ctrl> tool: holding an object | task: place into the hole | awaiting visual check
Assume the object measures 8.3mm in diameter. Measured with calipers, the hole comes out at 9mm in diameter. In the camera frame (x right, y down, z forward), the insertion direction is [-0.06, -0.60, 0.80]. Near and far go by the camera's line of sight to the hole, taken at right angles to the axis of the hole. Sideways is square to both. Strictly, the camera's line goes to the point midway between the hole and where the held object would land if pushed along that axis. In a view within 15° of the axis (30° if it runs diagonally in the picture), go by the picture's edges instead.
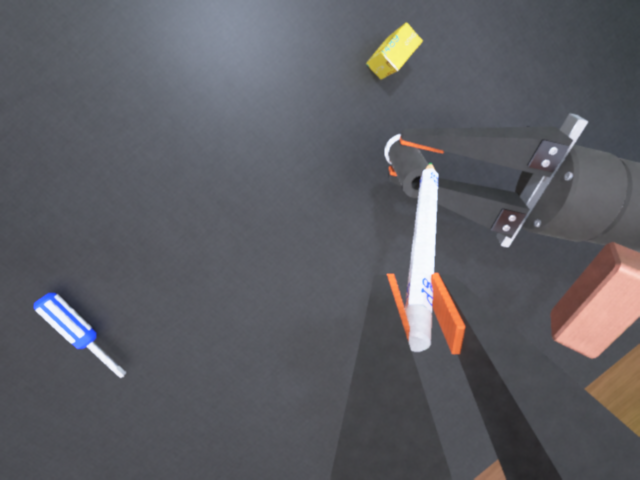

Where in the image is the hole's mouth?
(419, 183)
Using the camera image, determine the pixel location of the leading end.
(430, 163)
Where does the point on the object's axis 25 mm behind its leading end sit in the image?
(428, 185)
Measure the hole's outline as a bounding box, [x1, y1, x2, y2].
[411, 176, 427, 190]
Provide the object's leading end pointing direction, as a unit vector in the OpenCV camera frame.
[0.25, -0.58, 0.78]
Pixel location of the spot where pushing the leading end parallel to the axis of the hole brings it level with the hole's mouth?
(429, 162)
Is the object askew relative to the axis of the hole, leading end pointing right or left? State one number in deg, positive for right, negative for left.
+14.6
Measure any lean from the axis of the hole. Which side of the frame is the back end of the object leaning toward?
Left
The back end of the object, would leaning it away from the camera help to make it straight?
Yes
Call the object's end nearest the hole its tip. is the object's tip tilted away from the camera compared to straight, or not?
yes
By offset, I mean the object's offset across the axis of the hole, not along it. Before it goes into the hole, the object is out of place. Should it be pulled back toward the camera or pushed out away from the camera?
Pushed out
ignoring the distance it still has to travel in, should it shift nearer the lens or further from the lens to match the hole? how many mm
further from the lens, 8.5 mm
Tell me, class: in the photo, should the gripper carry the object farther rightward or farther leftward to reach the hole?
It should carry it farther leftward.
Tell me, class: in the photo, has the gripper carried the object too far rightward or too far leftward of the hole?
It has carried it too far rightward.
